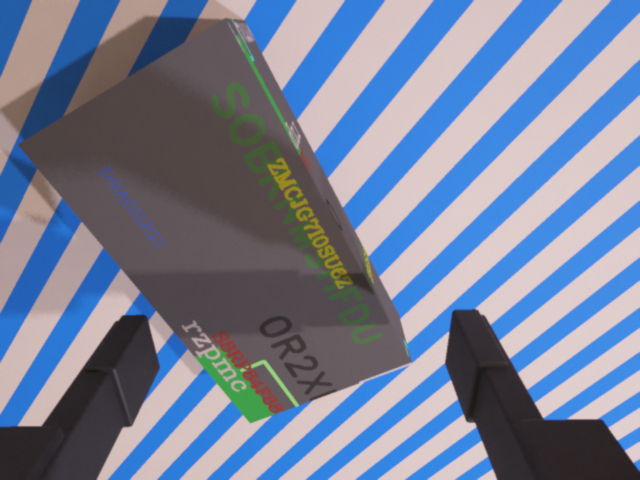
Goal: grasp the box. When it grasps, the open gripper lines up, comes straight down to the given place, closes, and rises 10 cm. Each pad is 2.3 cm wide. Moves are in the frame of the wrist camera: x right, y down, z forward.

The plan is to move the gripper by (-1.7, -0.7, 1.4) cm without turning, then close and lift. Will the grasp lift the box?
No.
